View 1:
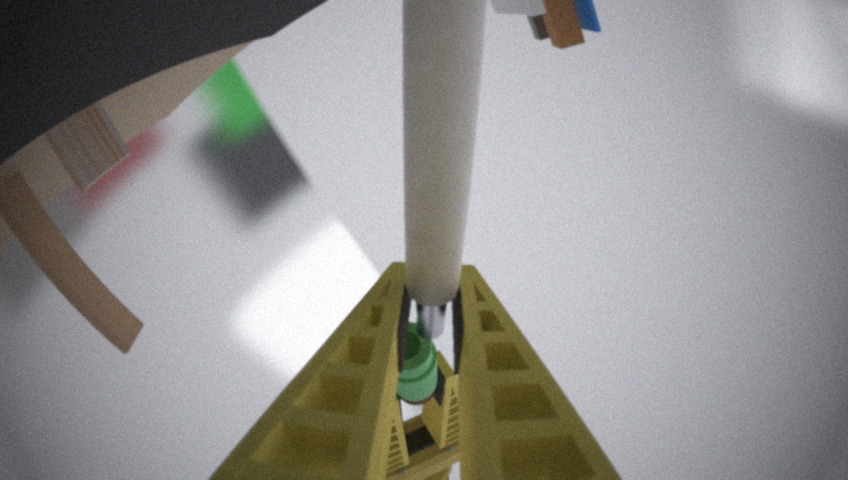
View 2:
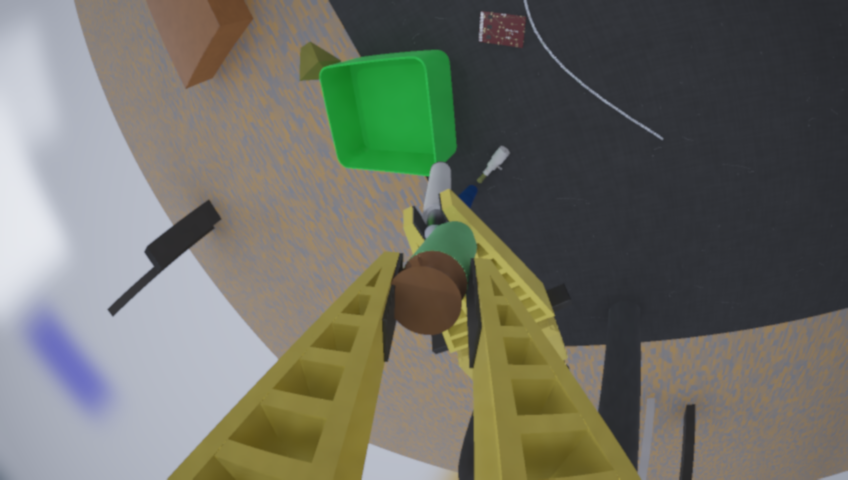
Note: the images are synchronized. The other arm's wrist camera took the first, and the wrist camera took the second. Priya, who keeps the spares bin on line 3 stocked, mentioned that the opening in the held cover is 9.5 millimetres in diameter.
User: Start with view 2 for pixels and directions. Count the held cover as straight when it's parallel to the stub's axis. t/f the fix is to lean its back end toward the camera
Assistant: false

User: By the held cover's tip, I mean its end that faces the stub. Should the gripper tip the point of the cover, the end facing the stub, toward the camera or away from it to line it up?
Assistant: Toward the camera

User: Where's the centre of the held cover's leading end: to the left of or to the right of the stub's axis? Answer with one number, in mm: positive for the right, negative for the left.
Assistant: 8.6

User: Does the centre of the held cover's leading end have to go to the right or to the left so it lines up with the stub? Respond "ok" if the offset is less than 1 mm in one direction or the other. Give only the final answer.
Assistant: left

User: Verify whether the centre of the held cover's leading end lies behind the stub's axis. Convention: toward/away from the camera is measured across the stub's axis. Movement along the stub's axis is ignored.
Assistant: yes

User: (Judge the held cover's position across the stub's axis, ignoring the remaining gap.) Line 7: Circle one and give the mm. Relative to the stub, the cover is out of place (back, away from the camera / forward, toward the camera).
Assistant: Back, away from the camera, 0.8 mm
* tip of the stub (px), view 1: (429, 327)
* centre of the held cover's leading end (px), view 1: (405, 345)
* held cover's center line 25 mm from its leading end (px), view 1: (410, 366)
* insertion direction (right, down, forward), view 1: [0.02, -0.78, -0.63]
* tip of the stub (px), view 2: (435, 234)
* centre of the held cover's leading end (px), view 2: (455, 239)
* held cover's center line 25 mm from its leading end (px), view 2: (446, 258)
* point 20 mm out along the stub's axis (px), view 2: (433, 257)
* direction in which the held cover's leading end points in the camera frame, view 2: [0.22, -0.26, 0.94]
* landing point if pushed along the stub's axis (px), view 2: (455, 236)
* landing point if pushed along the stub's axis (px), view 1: (404, 339)

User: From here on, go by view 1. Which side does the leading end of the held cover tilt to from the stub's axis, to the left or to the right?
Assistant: left
